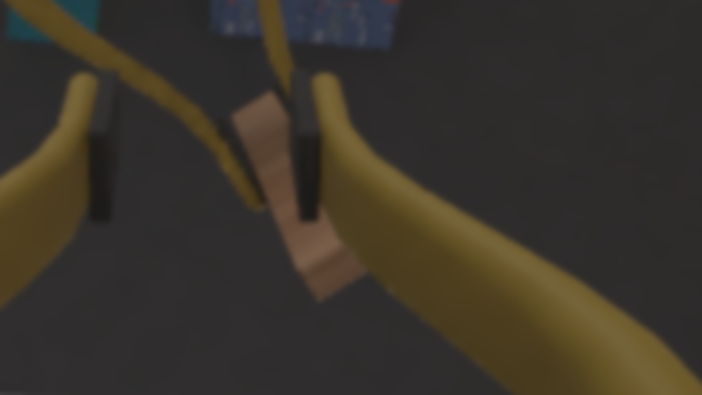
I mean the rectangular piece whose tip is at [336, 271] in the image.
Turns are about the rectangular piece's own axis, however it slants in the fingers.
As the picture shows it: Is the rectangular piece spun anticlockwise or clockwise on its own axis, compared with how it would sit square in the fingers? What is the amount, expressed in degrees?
Clockwise, 0.3°

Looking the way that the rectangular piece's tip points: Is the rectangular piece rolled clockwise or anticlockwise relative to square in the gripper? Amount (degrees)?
Anticlockwise, 0.3°
